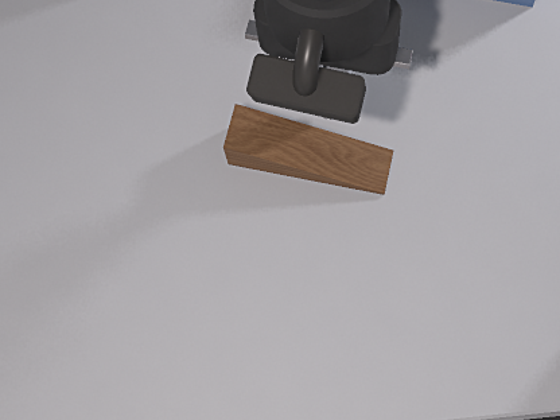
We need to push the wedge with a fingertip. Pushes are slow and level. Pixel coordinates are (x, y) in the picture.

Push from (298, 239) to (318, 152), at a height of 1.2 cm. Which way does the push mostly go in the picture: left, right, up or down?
up

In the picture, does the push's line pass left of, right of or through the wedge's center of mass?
Right of it

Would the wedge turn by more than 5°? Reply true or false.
true
